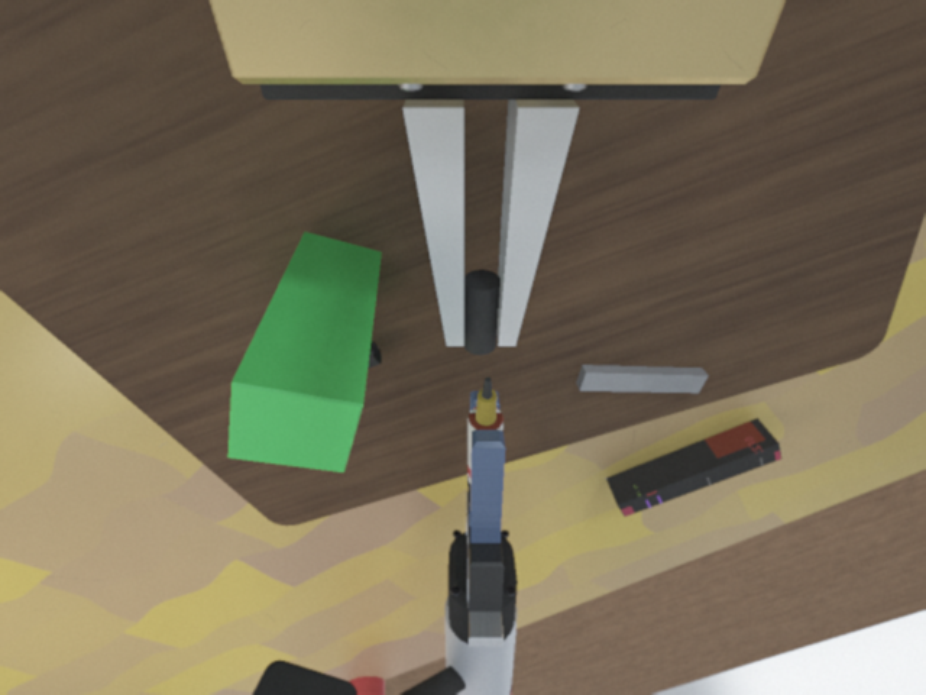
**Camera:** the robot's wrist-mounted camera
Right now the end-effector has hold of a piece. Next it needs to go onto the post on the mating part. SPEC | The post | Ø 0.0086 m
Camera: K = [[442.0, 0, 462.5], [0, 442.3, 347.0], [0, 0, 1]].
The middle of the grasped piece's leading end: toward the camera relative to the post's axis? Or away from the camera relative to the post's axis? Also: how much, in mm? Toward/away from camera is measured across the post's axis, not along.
2.6 mm away
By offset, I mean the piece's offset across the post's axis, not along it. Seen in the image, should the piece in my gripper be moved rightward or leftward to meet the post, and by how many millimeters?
Rightward, 3.7 mm
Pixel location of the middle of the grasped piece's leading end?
(479, 344)
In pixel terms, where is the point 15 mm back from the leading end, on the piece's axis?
(480, 312)
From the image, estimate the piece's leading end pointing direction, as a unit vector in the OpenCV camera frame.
[0.00, 0.74, 0.68]
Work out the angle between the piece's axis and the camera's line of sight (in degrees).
48
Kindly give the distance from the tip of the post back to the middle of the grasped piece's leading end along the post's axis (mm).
15.7
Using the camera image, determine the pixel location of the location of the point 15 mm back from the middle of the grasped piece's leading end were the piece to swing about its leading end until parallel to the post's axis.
(480, 312)
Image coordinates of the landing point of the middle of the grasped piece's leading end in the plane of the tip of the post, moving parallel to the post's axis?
(478, 374)
